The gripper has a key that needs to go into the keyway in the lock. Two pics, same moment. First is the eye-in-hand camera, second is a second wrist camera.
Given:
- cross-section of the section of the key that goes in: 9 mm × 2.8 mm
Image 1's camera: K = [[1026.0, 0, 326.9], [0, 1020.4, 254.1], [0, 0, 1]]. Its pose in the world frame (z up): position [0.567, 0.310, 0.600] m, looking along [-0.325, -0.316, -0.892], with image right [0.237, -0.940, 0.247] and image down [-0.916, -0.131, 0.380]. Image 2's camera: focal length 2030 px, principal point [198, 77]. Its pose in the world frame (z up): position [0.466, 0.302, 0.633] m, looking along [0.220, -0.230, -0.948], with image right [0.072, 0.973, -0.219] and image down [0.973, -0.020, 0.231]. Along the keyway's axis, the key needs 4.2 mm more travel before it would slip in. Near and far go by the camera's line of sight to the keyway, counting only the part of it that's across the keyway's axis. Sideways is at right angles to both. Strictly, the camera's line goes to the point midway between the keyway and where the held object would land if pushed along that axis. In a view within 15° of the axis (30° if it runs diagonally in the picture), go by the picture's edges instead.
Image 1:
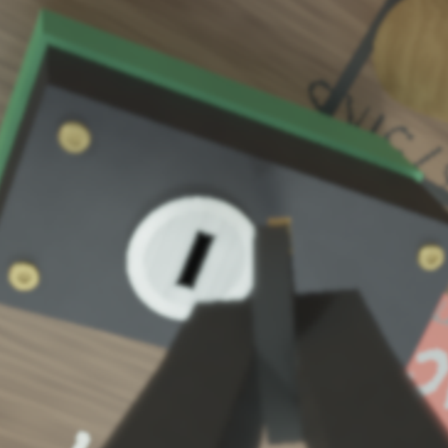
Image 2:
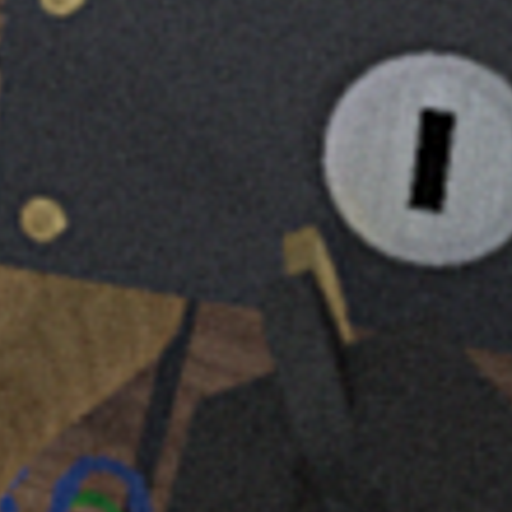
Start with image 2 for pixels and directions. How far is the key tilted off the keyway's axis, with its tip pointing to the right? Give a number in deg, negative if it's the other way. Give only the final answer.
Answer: -12
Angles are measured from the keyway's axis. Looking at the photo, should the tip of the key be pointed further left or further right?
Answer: It should be pointed further right.
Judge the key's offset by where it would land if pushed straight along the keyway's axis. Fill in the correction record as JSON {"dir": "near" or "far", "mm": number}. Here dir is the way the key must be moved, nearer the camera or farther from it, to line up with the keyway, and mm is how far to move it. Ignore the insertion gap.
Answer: {"dir": "near", "mm": 12.0}
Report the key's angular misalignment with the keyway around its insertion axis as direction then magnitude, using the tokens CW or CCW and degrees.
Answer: CCW 28
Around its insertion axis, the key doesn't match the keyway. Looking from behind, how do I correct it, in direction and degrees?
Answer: Clockwise by 28°
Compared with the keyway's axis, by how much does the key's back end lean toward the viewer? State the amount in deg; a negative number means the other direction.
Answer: 5
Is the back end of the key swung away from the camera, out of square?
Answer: No
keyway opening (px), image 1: [195, 260]
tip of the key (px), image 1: [280, 227]
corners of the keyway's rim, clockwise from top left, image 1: [196, 228], [217, 234], [193, 291], [173, 285]
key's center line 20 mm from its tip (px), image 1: [280, 277]
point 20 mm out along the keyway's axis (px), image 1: [216, 320]
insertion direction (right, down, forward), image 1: [-0.25, -0.38, 0.89]
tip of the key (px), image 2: [314, 266]
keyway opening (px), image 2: [432, 160]
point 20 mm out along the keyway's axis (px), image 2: [403, 230]
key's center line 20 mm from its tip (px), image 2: [329, 349]
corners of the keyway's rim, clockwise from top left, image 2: [420, 105], [457, 111], [443, 214], [407, 208]
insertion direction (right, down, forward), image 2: [0.22, -0.23, 0.95]
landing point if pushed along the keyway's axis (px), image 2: [322, 251]
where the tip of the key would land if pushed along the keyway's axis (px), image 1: [274, 217]
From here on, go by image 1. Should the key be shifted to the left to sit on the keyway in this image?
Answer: Yes
